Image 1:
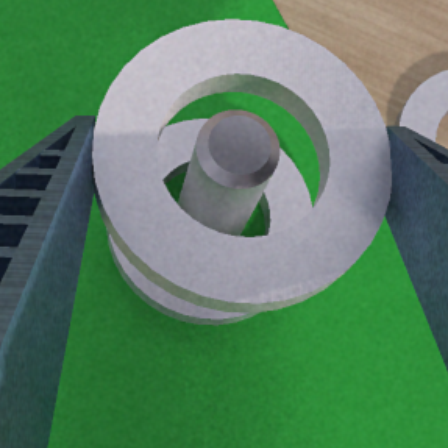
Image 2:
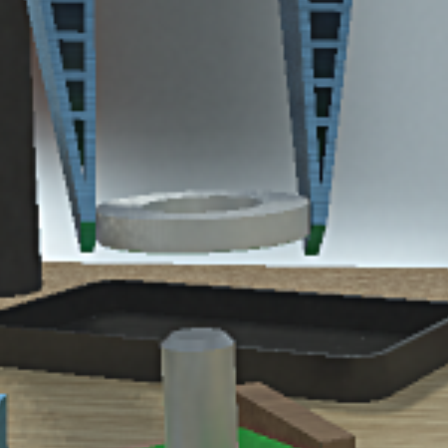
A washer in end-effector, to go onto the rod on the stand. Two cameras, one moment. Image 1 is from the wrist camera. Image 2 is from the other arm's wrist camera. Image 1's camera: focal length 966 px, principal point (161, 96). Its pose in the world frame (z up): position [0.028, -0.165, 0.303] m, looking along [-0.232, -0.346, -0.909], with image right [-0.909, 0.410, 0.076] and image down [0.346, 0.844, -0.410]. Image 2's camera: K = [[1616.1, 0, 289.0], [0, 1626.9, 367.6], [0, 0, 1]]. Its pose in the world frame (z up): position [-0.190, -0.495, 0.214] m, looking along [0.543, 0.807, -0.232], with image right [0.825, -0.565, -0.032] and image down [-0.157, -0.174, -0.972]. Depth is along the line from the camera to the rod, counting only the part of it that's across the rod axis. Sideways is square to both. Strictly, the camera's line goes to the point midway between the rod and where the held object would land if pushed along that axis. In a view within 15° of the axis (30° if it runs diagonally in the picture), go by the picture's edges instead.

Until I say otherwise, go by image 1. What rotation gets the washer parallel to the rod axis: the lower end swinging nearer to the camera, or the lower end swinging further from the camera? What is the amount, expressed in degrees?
0°

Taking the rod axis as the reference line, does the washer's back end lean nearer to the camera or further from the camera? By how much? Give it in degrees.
0°

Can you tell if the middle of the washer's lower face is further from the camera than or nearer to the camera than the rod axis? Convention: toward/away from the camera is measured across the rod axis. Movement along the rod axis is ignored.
Nearer
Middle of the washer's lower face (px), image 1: (237, 167)
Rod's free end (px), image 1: (239, 144)
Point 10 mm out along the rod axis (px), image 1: (248, 123)
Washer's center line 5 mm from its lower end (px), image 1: (242, 156)
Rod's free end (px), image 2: (196, 333)
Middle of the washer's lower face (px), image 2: (203, 236)
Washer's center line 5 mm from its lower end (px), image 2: (202, 212)
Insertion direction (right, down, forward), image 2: [0.03, 0.97, 0.23]
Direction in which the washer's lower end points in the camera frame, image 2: [0.03, 0.97, 0.23]
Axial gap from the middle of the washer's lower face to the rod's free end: 18.4 mm
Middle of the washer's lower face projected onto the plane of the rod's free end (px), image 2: (207, 321)
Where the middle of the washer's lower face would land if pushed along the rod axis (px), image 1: (221, 204)

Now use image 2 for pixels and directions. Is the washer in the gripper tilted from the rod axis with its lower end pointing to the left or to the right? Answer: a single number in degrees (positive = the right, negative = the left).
0
